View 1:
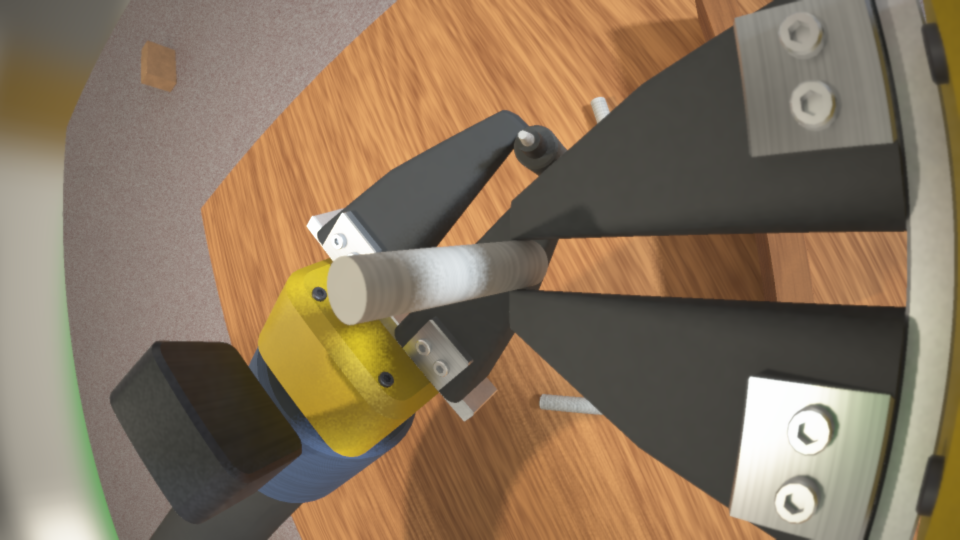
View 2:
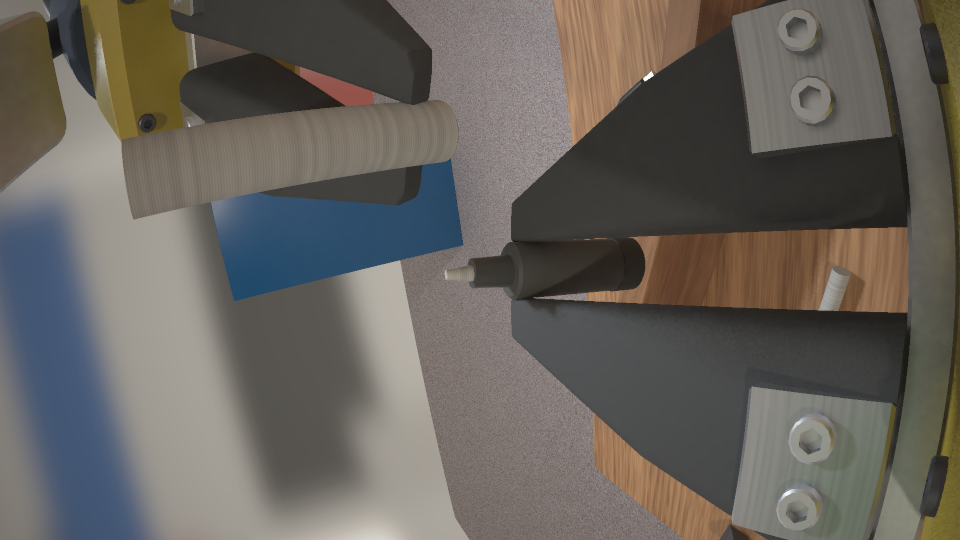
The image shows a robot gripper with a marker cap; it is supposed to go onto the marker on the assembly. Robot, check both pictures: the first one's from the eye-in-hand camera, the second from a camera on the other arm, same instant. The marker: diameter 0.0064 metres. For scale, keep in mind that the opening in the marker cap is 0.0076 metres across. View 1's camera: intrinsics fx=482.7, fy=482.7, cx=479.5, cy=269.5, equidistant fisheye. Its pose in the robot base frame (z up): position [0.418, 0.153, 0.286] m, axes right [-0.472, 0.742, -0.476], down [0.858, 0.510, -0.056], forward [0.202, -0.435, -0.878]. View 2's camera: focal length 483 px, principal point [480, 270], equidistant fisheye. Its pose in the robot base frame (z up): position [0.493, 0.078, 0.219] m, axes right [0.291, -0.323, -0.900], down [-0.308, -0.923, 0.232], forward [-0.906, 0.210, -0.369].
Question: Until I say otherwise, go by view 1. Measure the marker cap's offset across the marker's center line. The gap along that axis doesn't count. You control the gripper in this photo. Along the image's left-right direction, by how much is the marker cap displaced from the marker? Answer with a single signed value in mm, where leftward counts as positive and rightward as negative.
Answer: -2.4 mm

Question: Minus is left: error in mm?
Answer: 2.4 mm

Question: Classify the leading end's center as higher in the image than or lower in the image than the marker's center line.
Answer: Lower

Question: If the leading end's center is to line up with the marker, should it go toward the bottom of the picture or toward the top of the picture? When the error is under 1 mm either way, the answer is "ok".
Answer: Up

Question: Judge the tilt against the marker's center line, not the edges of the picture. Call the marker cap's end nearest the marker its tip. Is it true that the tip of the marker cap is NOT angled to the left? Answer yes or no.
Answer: yes

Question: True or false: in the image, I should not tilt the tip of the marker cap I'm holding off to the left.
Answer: False

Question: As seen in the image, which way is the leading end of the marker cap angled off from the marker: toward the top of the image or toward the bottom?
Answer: top

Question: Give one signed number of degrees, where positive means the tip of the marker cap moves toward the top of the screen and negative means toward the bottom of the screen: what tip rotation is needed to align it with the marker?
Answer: -4
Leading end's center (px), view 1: [528, 262]
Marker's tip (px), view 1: [522, 134]
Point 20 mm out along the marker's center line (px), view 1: [495, 110]
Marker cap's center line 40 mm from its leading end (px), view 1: [379, 285]
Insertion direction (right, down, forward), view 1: [0.33, -0.04, 0.94]
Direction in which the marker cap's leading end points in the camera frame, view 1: [0.63, -0.10, 0.77]
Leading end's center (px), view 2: [441, 131]
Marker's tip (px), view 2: [446, 274]
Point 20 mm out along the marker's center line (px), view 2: [339, 281]
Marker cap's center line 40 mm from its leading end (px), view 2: [173, 169]
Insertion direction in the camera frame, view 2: [0.94, -0.06, 0.32]
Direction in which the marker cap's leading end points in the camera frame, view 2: [0.78, -0.24, 0.58]
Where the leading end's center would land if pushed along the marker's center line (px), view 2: [467, 131]
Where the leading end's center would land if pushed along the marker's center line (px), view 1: [533, 262]

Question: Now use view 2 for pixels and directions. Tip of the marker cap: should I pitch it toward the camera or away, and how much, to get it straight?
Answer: Toward, 19°

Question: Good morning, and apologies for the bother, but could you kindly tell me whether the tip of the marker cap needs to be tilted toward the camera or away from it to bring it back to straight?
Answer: Toward
